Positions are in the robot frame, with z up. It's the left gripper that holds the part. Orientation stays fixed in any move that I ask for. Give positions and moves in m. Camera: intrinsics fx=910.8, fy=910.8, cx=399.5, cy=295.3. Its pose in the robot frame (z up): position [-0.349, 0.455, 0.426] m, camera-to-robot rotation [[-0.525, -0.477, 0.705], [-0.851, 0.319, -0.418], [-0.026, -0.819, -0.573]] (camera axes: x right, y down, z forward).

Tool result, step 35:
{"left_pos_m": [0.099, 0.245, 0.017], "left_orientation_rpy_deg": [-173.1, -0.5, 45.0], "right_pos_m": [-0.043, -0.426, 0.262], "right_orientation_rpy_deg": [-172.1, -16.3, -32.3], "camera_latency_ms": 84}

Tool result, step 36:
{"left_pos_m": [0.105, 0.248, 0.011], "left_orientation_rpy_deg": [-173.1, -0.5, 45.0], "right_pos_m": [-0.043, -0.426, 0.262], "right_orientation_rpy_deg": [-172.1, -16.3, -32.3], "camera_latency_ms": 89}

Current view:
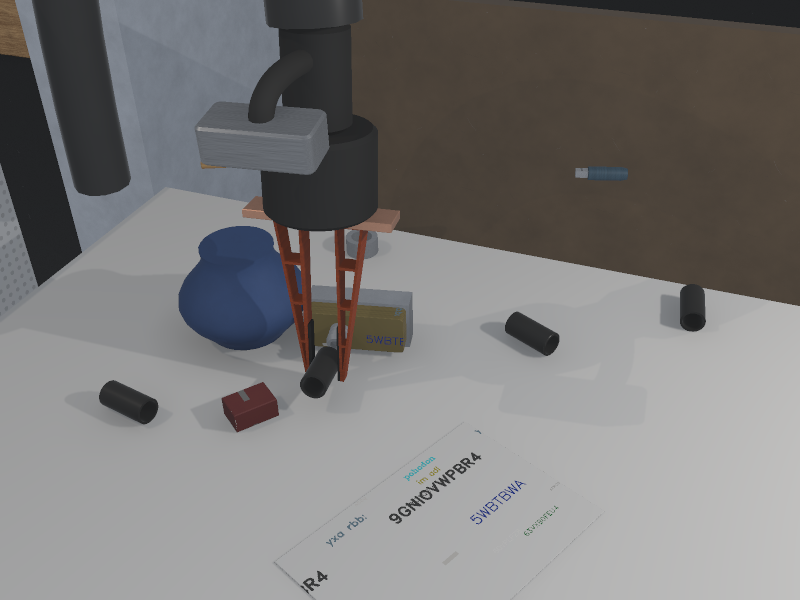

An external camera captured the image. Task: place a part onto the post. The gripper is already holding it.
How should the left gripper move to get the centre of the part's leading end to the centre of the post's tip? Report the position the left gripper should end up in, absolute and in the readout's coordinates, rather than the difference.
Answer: [0.113, 0.239, 0.013]
